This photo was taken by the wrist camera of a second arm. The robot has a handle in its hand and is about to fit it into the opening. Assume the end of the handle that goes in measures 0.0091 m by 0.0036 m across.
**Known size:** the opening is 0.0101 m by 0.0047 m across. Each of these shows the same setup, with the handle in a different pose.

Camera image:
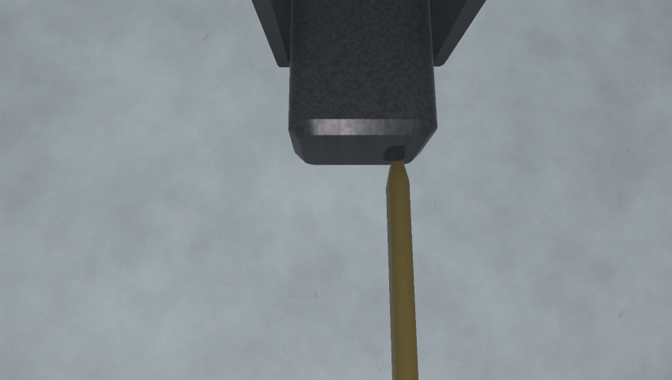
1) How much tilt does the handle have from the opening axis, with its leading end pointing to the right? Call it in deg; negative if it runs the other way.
0

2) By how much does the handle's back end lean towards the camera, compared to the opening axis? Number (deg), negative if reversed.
0

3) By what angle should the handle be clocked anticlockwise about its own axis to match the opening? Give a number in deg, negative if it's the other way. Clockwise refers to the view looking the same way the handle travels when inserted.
0
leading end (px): (396, 165)
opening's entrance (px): (395, 153)
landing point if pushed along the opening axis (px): (395, 153)
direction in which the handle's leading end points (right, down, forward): [0.00, -0.98, 0.22]

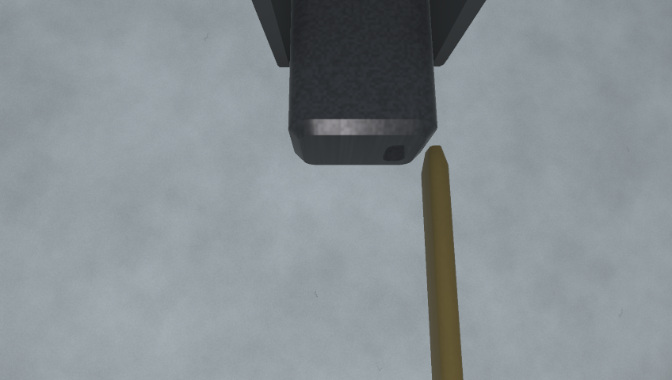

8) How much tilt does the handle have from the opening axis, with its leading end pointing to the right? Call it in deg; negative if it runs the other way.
0

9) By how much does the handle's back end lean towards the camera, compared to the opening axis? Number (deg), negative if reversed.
0

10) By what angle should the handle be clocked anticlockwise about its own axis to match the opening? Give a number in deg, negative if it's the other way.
0
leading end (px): (433, 149)
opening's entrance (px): (395, 153)
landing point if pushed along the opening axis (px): (432, 149)
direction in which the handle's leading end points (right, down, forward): [0.00, -0.98, 0.22]

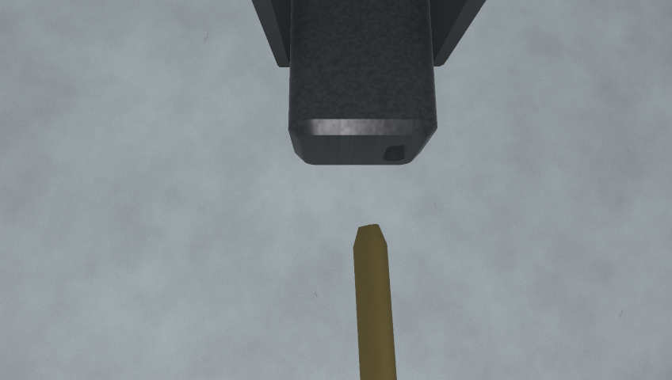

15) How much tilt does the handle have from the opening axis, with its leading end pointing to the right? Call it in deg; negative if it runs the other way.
-2

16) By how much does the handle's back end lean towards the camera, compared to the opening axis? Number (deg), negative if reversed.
0

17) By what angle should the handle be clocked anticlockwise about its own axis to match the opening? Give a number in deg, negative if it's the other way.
30
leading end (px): (368, 226)
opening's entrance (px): (395, 153)
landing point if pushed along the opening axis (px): (366, 160)
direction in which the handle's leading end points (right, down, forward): [-0.04, -0.98, 0.22]

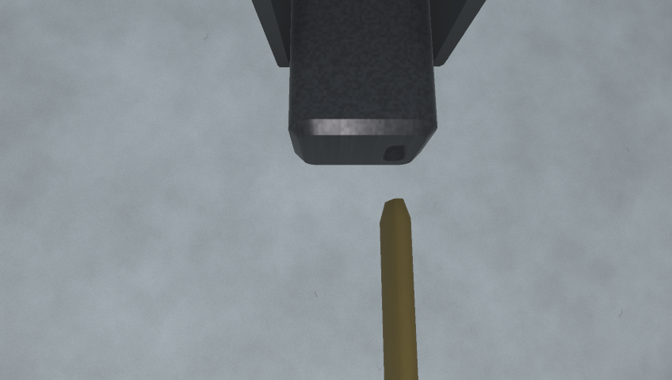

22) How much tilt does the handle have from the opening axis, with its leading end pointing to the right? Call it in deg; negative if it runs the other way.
0

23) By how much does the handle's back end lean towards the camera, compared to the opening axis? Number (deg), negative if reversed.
0

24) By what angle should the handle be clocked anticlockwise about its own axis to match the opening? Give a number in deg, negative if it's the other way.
18
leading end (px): (393, 200)
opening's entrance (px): (395, 153)
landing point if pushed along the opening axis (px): (392, 157)
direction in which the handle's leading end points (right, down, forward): [0.00, -0.98, 0.22]
